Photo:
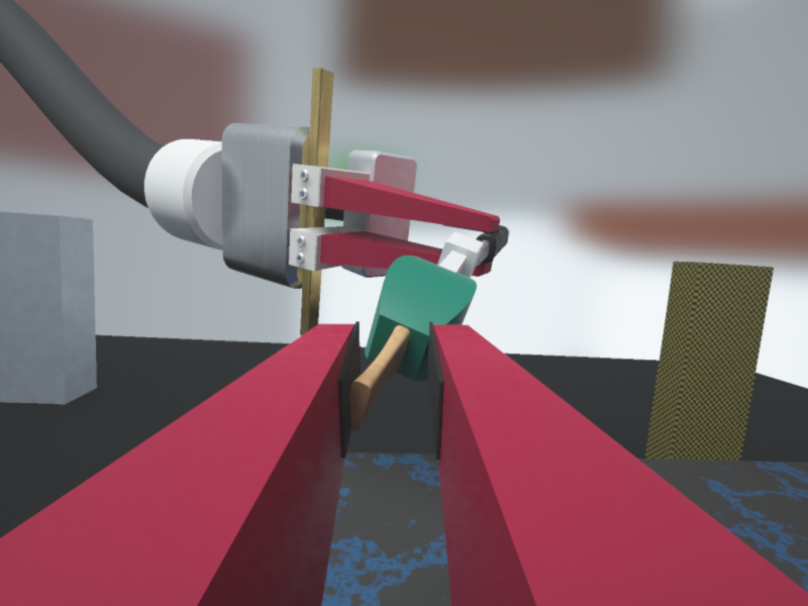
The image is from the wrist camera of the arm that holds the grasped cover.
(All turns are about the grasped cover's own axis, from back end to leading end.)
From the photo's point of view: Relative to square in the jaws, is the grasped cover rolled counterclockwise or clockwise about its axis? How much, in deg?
clockwise, 15.1 deg
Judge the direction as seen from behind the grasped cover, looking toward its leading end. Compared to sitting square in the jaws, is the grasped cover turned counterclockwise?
no
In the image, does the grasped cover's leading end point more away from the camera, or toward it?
away
